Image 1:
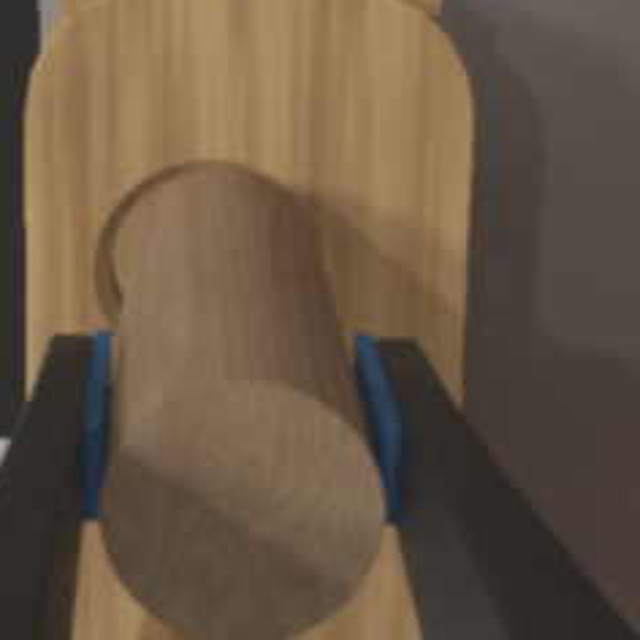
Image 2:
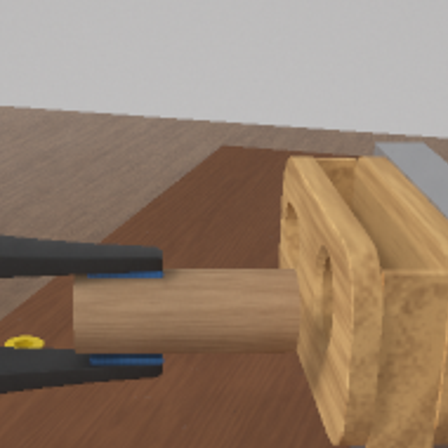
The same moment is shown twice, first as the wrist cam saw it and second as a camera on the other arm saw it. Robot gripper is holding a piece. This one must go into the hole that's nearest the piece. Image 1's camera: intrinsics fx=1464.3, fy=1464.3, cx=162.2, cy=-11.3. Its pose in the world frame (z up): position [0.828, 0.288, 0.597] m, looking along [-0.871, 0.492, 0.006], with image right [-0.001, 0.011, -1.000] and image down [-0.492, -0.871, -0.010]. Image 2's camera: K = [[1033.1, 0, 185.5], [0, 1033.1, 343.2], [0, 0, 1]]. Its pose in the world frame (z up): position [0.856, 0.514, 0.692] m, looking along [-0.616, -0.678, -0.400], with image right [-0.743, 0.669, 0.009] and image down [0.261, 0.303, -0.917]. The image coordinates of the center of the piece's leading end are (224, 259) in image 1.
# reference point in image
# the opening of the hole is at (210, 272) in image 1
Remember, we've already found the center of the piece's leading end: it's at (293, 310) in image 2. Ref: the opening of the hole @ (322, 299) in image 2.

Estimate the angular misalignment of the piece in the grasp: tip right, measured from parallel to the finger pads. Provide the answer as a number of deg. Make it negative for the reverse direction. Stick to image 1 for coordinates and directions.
1
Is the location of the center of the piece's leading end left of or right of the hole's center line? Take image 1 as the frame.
right
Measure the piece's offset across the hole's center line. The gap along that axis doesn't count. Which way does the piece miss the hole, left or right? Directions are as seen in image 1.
right
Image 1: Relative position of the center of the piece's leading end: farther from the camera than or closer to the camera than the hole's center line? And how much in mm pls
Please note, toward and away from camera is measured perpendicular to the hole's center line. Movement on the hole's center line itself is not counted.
closer, 4.7 mm
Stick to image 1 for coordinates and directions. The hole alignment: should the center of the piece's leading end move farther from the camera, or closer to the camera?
farther
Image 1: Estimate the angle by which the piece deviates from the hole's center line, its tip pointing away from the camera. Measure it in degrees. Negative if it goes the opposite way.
0
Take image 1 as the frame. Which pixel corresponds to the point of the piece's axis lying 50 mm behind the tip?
(238, 468)
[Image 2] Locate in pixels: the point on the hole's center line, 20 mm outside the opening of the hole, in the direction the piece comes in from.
(249, 300)
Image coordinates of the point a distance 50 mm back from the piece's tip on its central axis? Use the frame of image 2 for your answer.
(104, 311)
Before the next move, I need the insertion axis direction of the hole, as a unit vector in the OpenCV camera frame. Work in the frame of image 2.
[1.00, -0.01, 0.05]
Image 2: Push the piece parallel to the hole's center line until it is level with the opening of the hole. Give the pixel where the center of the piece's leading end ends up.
(325, 310)
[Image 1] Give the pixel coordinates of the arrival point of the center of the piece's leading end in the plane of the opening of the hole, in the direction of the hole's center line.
(222, 235)
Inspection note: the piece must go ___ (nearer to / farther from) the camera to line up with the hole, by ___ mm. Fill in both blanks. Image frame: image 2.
Farther from, 4.1 mm
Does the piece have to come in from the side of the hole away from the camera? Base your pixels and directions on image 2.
No
